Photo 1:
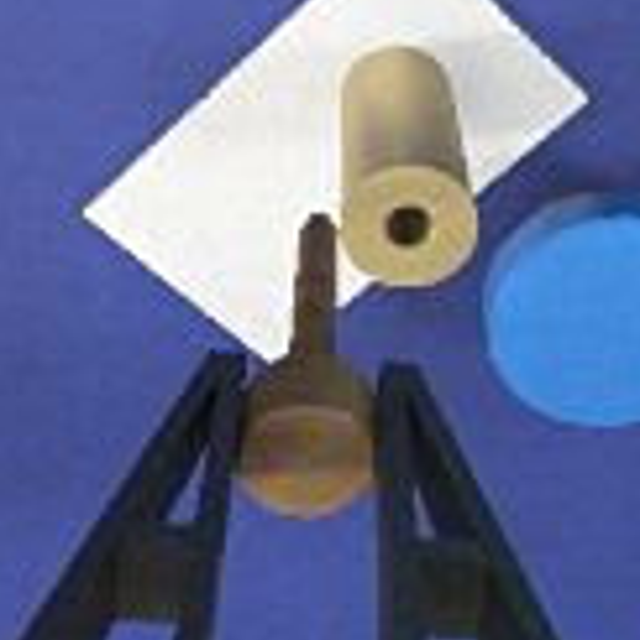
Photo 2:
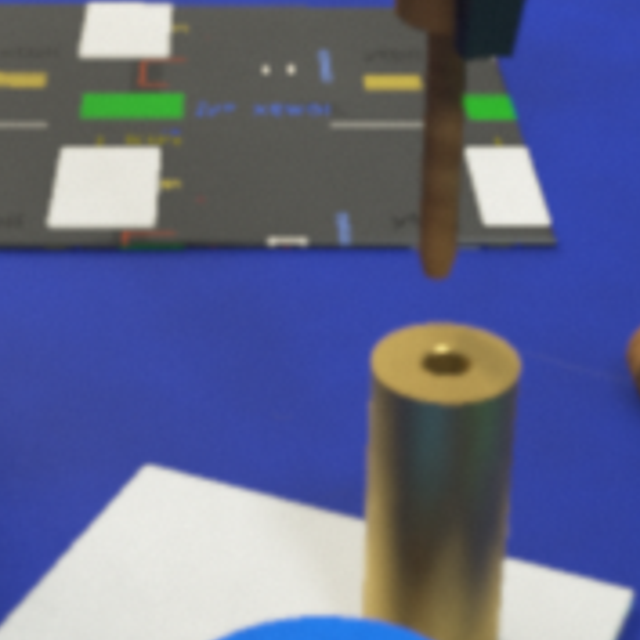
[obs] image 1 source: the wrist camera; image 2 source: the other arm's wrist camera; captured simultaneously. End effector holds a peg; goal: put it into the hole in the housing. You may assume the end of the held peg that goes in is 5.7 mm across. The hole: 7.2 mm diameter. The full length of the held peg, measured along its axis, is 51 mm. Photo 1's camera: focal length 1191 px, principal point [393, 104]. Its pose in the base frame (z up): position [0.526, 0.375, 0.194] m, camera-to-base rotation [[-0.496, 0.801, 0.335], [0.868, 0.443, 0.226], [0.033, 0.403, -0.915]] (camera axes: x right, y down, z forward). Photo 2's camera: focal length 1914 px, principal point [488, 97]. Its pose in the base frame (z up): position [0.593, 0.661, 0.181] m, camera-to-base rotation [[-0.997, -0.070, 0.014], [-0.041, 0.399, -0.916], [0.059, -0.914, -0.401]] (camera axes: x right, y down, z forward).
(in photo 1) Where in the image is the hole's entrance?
[408, 227]
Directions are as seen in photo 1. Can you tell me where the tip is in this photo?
[319, 223]
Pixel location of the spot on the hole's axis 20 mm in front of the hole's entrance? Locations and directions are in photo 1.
[415, 300]
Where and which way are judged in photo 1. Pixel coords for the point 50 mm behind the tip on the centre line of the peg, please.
[307, 458]
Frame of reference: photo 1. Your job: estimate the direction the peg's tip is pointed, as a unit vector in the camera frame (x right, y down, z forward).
[-0.03, -0.41, 0.91]
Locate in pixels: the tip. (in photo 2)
[436, 273]
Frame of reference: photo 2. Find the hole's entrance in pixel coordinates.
[445, 361]
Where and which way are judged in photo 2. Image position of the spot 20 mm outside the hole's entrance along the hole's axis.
[453, 237]
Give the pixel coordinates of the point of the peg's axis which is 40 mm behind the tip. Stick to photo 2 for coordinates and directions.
[448, 21]
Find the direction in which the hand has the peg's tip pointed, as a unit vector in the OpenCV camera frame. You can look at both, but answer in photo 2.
[-0.05, 0.91, 0.40]
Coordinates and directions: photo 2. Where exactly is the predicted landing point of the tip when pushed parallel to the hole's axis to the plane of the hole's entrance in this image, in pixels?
[434, 311]
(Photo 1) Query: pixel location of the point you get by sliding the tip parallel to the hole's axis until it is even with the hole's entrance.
[320, 202]
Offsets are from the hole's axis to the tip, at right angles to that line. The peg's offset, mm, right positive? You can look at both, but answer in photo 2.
-2.1 mm
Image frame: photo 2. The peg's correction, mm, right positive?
2.1 mm
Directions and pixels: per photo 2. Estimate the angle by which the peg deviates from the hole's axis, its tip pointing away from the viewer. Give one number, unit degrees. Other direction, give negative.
0
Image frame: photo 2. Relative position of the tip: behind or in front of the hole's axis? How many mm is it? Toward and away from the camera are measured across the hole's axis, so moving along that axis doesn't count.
Behind, 13.9 mm
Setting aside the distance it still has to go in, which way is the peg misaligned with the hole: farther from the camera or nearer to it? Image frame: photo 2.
Farther
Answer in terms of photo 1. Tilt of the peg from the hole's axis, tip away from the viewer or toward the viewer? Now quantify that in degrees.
0°
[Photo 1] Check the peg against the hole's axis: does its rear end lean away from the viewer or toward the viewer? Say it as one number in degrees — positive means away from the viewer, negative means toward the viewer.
0
